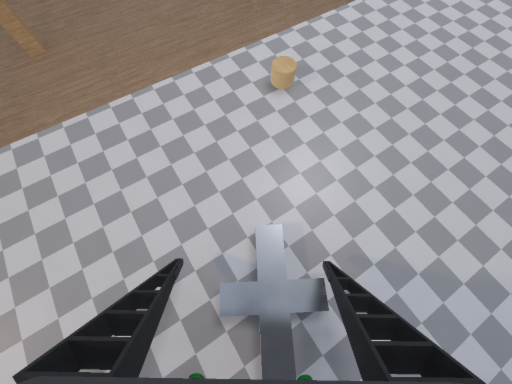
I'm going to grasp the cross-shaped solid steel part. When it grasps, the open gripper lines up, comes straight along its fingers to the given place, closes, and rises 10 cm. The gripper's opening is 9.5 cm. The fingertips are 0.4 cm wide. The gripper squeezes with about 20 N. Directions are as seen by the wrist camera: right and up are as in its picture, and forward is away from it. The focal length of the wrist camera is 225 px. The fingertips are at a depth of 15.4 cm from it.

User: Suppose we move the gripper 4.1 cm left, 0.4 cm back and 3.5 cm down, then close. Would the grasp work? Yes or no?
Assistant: No
